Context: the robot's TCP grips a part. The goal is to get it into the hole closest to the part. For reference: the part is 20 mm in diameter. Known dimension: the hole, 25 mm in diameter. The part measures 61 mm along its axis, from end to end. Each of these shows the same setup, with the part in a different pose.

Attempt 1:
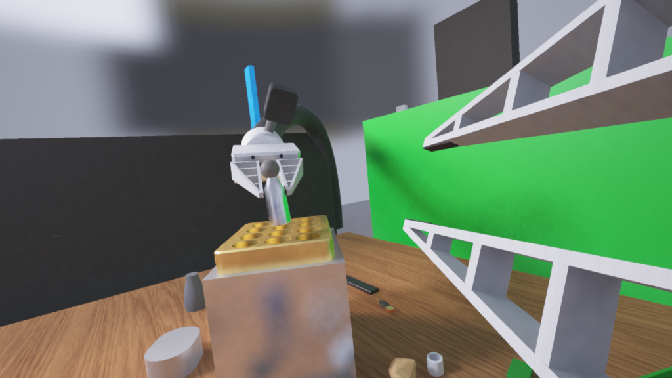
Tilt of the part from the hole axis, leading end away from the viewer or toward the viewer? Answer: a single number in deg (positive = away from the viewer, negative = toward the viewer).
1
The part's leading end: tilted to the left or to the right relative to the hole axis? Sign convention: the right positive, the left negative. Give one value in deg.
5
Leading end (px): (281, 223)
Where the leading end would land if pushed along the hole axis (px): (282, 237)

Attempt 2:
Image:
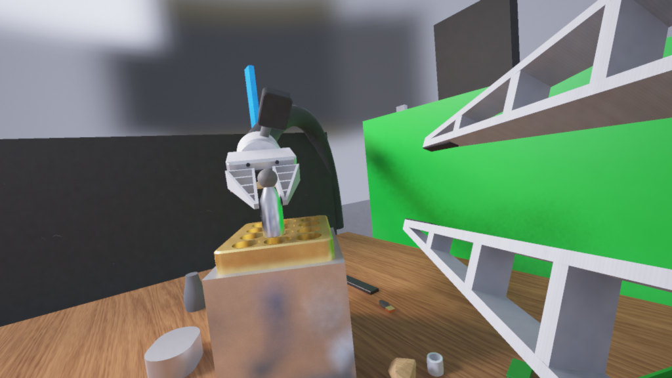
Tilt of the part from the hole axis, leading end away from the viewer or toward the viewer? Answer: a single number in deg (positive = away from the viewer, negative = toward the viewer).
0
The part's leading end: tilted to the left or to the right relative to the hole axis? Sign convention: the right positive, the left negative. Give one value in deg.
0
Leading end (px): (274, 234)
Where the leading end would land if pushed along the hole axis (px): (275, 240)

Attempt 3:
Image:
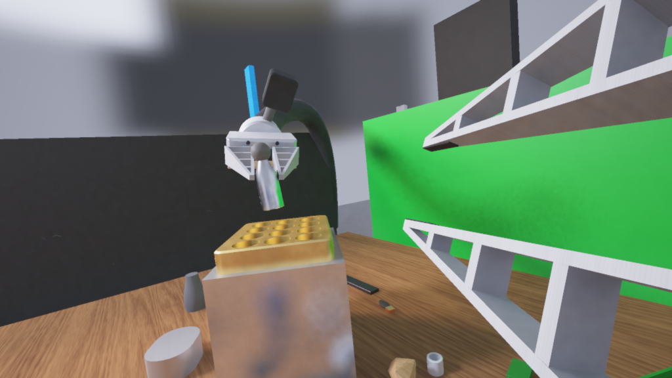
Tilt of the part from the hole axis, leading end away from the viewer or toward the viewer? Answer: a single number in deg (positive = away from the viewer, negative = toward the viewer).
0
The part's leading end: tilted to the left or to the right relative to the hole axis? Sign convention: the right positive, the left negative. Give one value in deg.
6
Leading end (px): (273, 207)
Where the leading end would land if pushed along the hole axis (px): (277, 239)

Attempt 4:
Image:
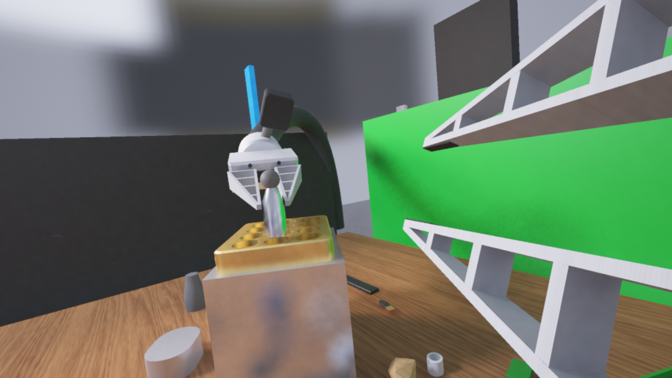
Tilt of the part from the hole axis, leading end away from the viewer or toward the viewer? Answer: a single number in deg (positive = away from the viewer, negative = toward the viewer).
0
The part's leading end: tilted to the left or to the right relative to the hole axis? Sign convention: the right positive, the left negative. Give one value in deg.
0
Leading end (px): (276, 235)
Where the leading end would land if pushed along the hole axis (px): (277, 240)

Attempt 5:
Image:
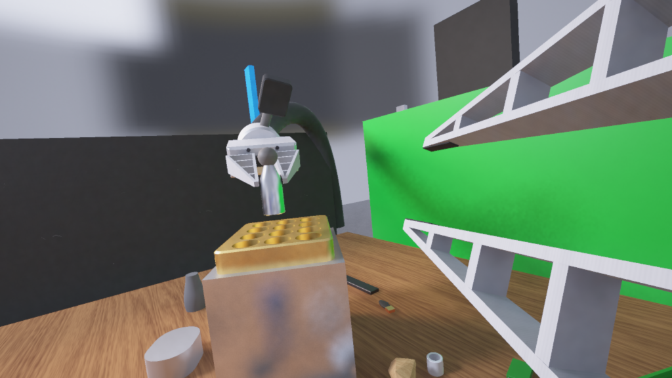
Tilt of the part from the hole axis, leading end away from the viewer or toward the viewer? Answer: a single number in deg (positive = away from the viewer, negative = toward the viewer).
0
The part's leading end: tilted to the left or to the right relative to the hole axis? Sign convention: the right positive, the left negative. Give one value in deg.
0
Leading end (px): (274, 213)
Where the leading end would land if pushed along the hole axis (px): (277, 239)

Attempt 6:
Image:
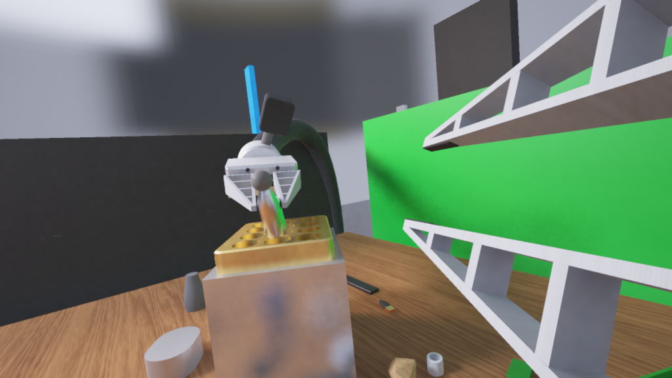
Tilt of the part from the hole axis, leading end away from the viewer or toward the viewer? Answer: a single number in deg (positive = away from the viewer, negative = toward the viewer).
19
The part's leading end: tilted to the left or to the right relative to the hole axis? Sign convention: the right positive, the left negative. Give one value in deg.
8
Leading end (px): (276, 232)
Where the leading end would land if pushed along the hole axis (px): (277, 240)

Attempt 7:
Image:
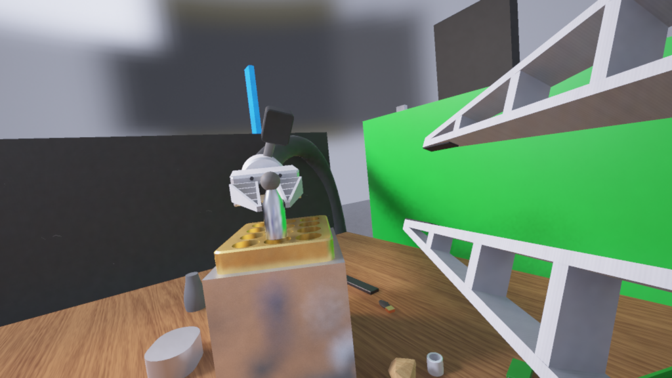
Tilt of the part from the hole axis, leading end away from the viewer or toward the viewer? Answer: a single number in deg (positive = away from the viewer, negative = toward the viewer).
0
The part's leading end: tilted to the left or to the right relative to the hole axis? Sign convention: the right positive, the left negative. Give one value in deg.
0
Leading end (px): (277, 237)
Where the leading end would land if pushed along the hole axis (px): (277, 240)

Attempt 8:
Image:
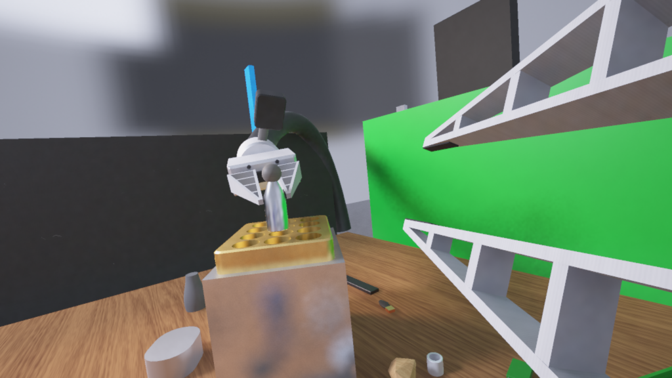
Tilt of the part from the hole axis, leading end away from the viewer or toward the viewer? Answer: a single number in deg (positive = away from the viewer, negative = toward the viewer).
0
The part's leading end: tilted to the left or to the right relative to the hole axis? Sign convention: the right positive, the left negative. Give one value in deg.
0
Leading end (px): (278, 229)
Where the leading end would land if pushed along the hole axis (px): (279, 239)
